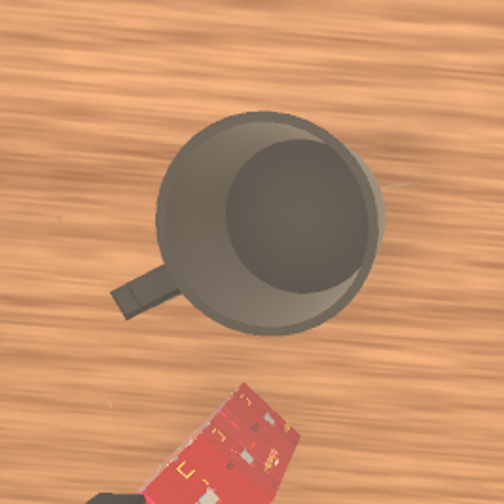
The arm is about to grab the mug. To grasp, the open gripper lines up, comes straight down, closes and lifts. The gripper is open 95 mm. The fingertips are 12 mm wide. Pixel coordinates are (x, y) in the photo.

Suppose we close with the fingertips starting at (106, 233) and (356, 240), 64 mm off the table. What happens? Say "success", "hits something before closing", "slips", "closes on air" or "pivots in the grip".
hits something before closing
